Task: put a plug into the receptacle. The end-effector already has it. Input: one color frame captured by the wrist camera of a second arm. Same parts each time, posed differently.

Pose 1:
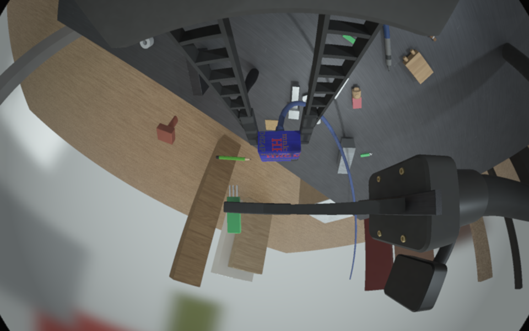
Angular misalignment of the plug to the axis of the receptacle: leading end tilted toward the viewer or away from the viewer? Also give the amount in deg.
toward, 2.1 degrees
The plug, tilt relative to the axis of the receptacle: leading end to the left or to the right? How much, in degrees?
left, 1.5 degrees
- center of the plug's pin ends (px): x=233, y=185
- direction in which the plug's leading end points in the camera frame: [-0.03, -0.98, 0.18]

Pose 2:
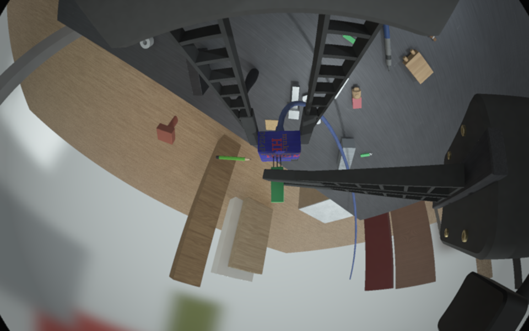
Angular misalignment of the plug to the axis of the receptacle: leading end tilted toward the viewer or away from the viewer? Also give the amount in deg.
toward, 1.2 degrees
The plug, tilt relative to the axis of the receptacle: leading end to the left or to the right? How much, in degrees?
left, 0.1 degrees
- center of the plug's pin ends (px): x=277, y=156
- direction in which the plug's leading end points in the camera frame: [0.00, -0.98, 0.19]

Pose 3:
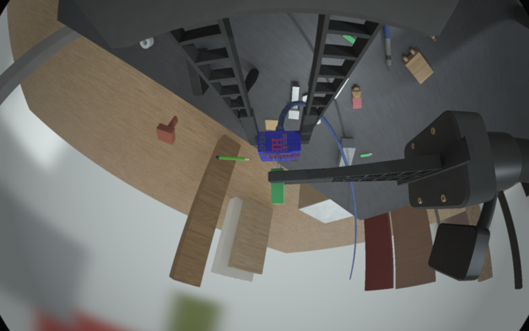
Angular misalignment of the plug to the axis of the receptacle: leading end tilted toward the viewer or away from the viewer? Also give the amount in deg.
0.0 degrees
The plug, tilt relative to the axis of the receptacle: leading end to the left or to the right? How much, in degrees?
0.0 degrees
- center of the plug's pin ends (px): x=277, y=158
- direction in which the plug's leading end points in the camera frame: [0.00, -0.98, 0.21]
